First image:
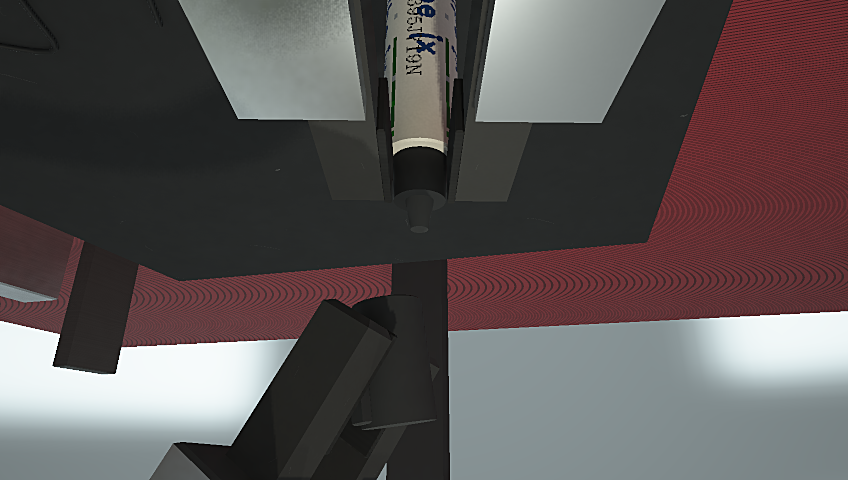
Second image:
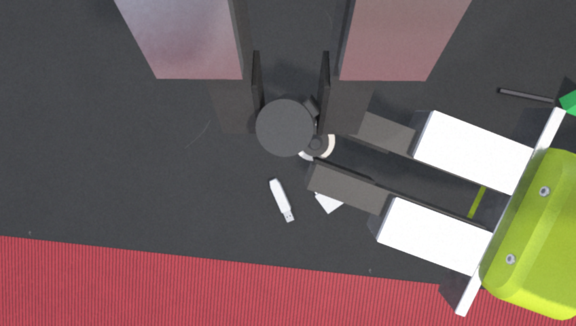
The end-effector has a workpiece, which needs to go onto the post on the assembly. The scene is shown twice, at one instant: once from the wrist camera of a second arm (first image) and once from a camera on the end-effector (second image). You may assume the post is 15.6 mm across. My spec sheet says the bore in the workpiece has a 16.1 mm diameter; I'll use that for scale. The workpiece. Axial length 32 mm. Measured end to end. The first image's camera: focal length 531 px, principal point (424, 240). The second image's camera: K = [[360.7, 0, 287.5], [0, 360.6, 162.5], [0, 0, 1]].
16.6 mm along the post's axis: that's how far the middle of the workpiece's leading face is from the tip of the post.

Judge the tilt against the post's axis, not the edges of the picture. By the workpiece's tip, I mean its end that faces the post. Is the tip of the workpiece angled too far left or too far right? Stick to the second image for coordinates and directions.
Too far right

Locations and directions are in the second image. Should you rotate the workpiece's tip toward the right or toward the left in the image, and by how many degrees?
Toward the left, 3.8°

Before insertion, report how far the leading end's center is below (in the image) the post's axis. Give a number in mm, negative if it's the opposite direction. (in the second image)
-13.2

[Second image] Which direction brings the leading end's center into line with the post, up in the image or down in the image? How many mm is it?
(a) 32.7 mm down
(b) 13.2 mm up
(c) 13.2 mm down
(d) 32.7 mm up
c

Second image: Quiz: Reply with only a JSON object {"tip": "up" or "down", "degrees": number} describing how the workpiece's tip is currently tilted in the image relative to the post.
{"tip": "up", "degrees": 7.0}
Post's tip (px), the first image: (419, 229)
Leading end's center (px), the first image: (386, 304)
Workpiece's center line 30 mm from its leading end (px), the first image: (399, 418)
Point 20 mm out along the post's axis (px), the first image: (418, 303)
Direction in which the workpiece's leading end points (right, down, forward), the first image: [-0.13, -0.93, 0.35]
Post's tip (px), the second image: (315, 144)
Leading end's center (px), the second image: (293, 115)
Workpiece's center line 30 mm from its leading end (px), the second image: (284, 127)
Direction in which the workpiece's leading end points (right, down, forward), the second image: [0.11, -0.26, 0.96]
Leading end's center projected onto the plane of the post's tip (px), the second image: (294, 115)
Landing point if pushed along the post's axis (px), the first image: (388, 248)
